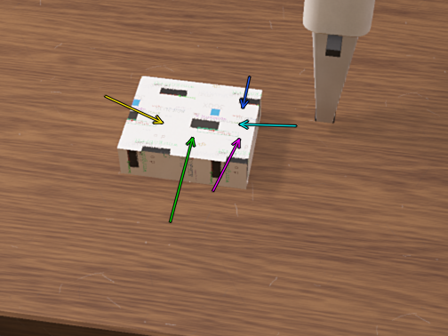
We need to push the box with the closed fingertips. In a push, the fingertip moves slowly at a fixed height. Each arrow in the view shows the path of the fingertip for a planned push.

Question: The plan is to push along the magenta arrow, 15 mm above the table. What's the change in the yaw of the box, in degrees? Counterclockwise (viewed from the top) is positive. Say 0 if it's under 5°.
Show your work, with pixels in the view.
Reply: The push goes from (213, 190) to (239, 139).
In the view, it goes mostly up.
The center of mass is at (192, 131).
The push's line passes right of the center of mass.
Pushing up, right of the center of mass, turns it counterclockwise.
Answer: 32
